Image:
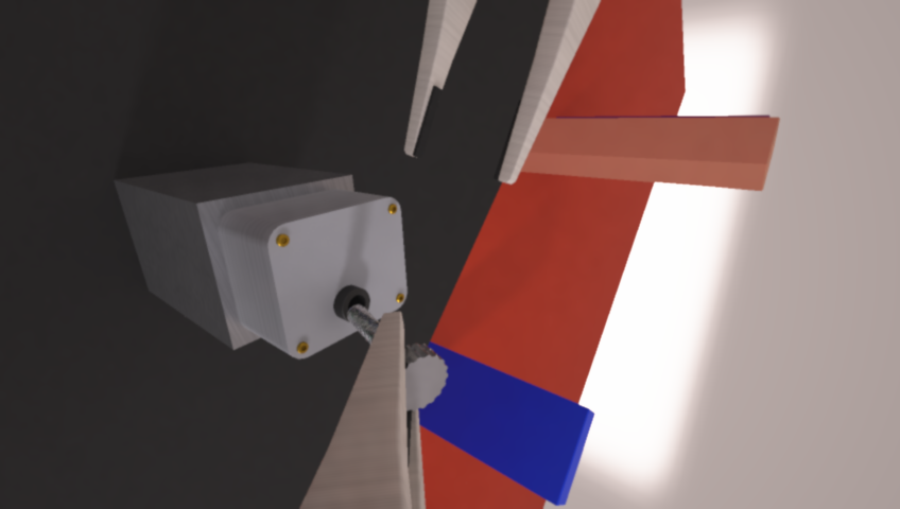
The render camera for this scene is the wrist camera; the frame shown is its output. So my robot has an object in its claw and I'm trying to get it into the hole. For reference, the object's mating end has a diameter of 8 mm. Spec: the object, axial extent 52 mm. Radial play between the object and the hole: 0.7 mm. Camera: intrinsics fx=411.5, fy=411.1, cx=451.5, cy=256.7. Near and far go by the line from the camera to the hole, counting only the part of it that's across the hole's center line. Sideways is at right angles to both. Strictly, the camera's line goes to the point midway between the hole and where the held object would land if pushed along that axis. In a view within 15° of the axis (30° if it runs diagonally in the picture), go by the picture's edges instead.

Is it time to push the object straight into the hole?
Not yet. Tilt the object's tail end 13 deg toward the top of the picture and 12 deg away from the viewer, pivoting on its tip. Shift the object 3 mm toward the top of the picture and 3 mm away from the viewer. Then guide it straight in.
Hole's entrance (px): (357, 305)
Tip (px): (356, 313)
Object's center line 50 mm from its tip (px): (418, 380)
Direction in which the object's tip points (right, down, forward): [-0.56, -0.31, 0.77]
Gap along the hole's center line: 4 mm
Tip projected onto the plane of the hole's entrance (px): (349, 310)
